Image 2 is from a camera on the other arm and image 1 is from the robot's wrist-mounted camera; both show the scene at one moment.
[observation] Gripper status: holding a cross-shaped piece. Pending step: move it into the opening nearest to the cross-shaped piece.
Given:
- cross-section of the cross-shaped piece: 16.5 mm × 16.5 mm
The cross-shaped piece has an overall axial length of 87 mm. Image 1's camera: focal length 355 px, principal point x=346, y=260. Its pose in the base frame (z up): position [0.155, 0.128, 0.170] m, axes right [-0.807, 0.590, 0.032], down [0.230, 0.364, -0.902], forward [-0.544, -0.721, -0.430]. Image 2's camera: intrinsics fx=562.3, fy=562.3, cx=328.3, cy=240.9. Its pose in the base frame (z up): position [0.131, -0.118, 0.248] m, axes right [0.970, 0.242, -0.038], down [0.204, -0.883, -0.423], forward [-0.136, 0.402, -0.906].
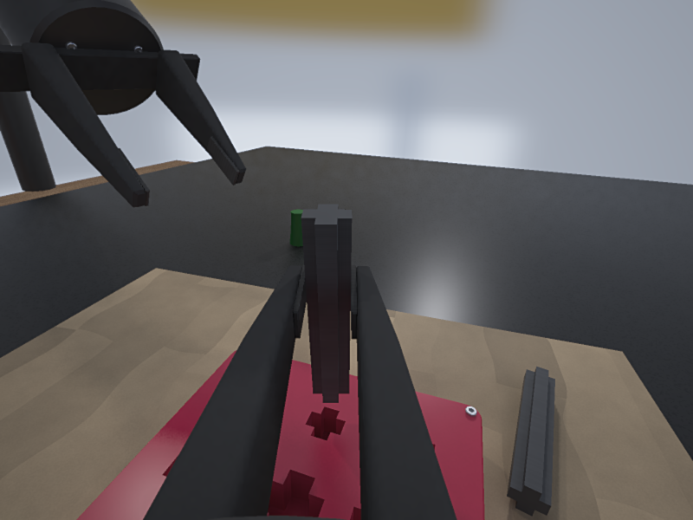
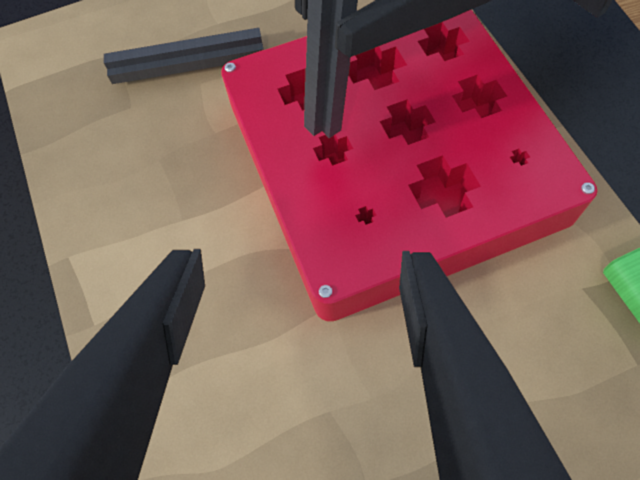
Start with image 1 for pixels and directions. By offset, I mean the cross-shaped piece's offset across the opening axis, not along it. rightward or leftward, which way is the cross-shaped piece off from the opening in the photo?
rightward
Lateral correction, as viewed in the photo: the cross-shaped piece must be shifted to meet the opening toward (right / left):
Left
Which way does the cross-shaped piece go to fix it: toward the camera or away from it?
Toward the camera, 2.7 mm.
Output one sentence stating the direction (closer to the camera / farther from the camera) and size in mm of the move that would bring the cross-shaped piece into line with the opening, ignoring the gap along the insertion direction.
Move it 2.7 mm closer to the camera.
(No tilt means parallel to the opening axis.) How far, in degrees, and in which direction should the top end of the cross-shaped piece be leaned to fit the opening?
2° to the right
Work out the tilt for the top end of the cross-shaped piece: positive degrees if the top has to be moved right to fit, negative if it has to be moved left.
+2°
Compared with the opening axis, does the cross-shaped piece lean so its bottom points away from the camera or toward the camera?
Away
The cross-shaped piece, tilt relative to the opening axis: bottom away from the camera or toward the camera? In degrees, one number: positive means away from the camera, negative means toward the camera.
6
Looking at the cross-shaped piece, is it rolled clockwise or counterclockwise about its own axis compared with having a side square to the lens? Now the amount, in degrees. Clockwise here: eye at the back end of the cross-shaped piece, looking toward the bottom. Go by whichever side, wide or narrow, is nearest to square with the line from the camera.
4 degrees clockwise
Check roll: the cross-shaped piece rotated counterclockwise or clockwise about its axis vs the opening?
Counterclockwise
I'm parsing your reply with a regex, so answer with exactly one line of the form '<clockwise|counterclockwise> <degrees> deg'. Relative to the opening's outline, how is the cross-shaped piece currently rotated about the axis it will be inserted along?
counterclockwise 18 deg
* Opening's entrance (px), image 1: x=325, y=422
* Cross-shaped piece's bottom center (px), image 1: x=331, y=387
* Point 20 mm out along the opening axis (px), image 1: x=325, y=391
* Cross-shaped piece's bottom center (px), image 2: x=323, y=122
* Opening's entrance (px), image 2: x=333, y=148
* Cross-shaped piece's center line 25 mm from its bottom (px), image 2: x=326, y=81
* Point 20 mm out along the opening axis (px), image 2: x=331, y=122
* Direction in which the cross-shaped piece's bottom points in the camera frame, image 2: [-0.06, 0.47, 0.88]
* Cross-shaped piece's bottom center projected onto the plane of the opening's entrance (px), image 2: x=325, y=148
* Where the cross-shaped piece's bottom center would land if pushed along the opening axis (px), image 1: x=330, y=418
